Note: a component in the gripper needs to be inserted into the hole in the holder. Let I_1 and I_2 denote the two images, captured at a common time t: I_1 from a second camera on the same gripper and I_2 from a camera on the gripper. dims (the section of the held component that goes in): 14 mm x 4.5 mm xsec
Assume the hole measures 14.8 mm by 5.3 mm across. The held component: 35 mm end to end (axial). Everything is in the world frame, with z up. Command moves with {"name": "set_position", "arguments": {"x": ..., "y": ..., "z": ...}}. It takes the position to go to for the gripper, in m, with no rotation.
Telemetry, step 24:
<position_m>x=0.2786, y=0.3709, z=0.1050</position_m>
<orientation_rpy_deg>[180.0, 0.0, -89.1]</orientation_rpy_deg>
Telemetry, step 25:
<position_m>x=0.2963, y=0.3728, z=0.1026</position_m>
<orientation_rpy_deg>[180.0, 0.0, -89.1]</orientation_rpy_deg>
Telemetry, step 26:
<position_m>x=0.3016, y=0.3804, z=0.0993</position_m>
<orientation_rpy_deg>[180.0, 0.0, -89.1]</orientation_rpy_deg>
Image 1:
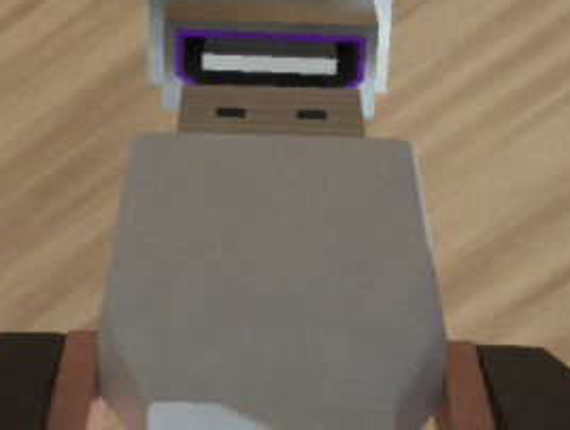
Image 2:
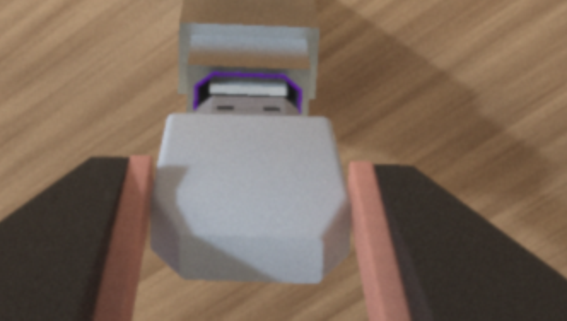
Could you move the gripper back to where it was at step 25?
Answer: {"name": "set_position", "arguments": {"x": 0.2963, "y": 0.3728, "z": 0.1026}}

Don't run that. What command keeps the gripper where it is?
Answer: {"name": "set_position", "arguments": {"x": 0.3016, "y": 0.3804, "z": 0.0993}}
